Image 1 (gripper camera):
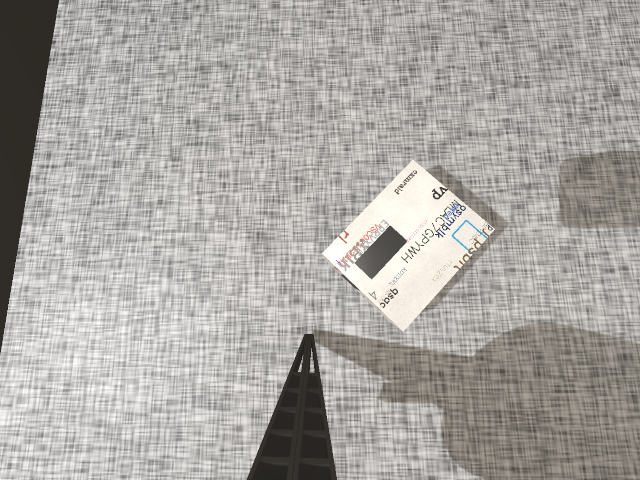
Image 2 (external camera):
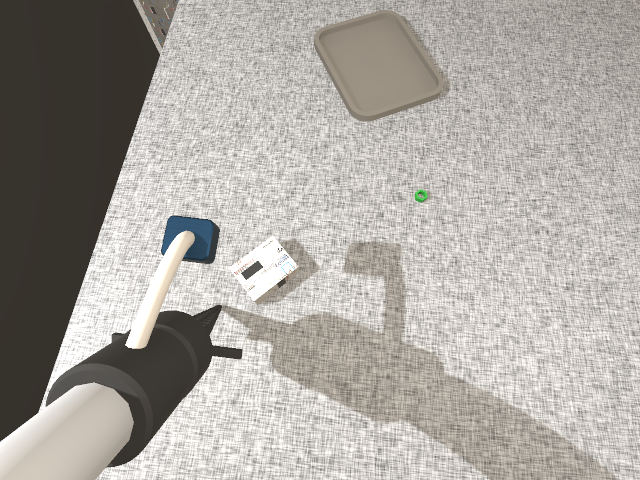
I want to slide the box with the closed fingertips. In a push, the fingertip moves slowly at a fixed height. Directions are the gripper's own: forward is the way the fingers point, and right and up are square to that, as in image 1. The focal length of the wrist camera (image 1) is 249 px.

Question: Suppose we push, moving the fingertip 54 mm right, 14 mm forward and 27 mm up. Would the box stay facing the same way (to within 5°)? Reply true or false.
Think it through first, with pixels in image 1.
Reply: The push goes from [309, 337] to [400, 285].
In image 1, it goes mostly right.
The center of mass is at [400, 244]. Projected to the push's height, it's at [395, 246].
The push's line passes below the center of mass.
Pushing right, below the center of mass, turns it counterclockwise.
Answer: false

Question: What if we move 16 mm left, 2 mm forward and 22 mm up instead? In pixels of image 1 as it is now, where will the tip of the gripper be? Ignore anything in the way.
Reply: [280, 303]

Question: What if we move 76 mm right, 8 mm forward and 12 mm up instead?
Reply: [438, 315]
